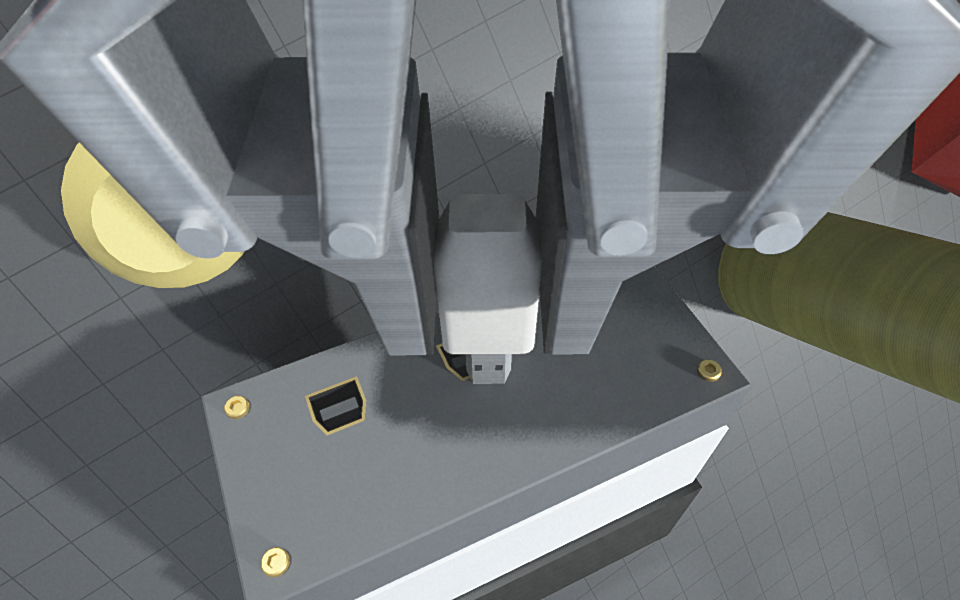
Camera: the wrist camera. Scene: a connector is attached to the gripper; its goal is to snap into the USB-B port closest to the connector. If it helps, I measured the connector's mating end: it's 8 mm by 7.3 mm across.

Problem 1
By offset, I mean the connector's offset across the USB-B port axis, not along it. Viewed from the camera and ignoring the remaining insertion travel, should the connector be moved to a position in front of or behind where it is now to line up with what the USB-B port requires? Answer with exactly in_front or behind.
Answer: behind
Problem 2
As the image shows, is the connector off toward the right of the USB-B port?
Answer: Yes
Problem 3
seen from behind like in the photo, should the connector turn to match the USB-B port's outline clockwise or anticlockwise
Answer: anticlockwise
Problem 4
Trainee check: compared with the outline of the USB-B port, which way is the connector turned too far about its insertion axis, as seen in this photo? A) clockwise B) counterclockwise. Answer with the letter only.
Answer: A
